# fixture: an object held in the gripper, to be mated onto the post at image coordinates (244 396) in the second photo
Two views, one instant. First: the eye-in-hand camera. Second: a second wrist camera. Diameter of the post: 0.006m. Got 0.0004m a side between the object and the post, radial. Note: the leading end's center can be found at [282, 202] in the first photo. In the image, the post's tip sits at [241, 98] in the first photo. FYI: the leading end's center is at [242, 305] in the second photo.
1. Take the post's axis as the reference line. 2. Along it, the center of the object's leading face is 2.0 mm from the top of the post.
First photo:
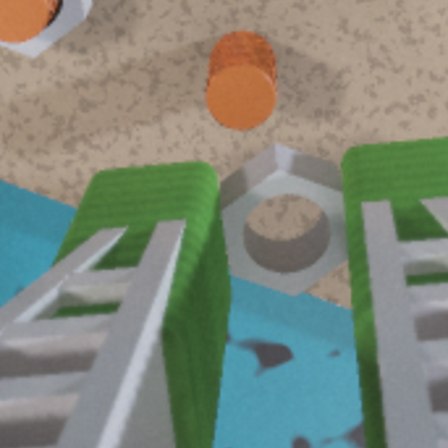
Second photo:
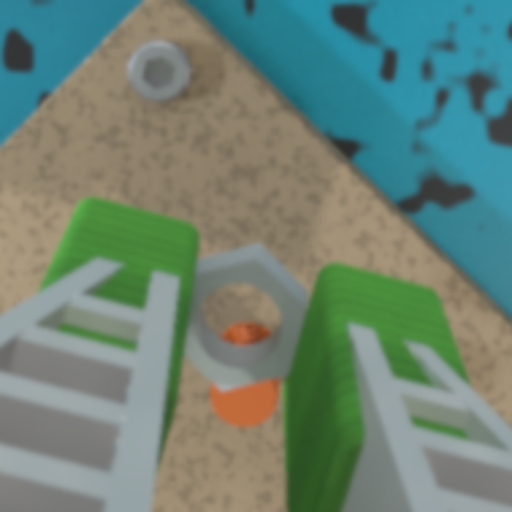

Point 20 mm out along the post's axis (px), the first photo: [236, 206]
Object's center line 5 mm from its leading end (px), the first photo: [286, 233]
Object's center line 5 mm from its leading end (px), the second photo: [238, 325]
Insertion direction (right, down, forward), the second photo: [0.04, -0.14, 0.99]
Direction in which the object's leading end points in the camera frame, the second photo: [0.06, -0.08, 0.99]
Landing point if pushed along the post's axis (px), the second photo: [243, 296]
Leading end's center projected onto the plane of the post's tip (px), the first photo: [282, 192]
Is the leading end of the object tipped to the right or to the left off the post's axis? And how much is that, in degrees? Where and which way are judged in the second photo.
1.8° right
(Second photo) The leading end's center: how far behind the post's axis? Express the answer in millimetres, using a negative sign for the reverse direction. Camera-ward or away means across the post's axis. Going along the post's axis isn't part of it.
-8.9
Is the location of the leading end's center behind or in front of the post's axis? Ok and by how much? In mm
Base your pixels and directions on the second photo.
8.9 mm in front
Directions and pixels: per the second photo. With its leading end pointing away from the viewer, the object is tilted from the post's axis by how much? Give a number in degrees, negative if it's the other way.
3.2
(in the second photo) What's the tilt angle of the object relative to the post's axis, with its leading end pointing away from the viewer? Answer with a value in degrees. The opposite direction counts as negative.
3.2
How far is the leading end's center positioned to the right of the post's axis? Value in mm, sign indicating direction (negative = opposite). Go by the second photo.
-0.8
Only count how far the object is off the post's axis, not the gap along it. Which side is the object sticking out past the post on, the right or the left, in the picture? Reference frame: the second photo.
left
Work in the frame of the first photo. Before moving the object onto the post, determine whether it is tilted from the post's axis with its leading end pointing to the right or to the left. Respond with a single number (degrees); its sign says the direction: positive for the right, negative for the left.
-2.7
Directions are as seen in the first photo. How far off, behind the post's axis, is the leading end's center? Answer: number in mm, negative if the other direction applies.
8.3
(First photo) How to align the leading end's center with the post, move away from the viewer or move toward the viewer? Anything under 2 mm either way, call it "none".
Toward
